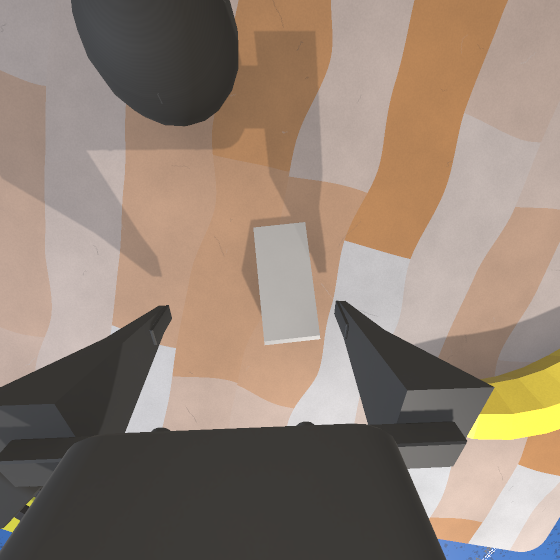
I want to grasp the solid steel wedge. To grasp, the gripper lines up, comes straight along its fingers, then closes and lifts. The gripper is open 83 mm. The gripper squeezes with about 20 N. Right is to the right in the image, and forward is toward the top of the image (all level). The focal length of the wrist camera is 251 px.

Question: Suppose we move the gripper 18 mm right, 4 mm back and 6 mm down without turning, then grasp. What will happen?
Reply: It's held firmly, and lifts cleanly.

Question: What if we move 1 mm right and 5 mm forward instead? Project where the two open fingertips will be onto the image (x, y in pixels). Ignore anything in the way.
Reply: [171, 303] and [336, 298]

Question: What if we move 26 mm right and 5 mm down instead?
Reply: [223, 308] and [380, 303]
